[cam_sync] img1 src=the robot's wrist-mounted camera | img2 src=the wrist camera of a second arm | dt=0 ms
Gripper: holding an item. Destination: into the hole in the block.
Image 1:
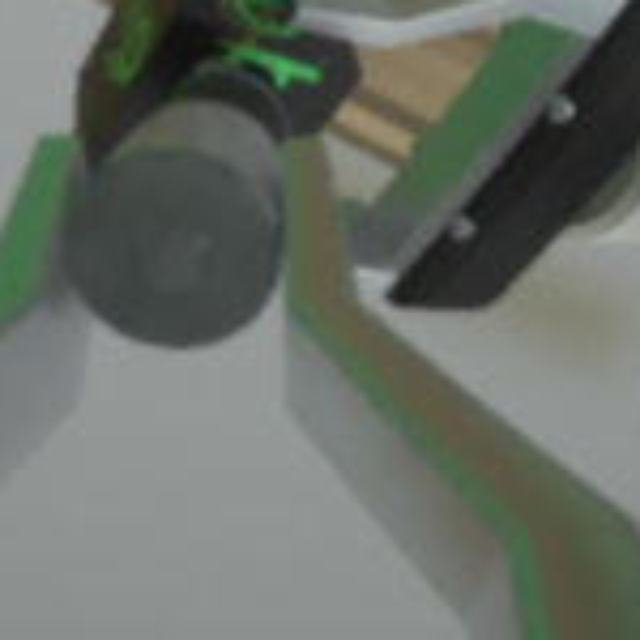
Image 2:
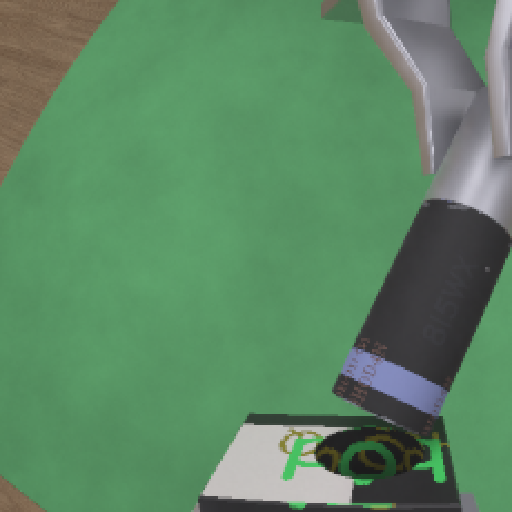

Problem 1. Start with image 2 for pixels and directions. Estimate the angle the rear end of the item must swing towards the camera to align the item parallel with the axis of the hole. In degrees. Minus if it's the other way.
23.0
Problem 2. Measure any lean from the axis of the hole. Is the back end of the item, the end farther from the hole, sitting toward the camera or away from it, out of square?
Away from it
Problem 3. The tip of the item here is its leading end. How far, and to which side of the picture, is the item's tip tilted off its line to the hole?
25.9° to the left
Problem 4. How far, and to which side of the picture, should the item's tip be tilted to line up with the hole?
25.9° to the right
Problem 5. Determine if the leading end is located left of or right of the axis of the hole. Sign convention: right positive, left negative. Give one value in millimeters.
2
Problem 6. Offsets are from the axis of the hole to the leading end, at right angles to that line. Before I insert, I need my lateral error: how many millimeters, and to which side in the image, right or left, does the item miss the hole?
2 mm, right
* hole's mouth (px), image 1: (223, 110)
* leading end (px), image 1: (225, 127)
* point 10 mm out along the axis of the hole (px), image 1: (228, 155)
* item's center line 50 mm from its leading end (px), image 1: (189, 209)
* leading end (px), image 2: (378, 415)
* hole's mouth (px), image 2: (369, 450)
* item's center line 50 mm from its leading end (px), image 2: (490, 171)
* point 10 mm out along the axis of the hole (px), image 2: (368, 398)
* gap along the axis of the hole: 6 mm
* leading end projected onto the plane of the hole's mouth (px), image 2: (379, 447)
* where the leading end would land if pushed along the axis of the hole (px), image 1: (221, 100)
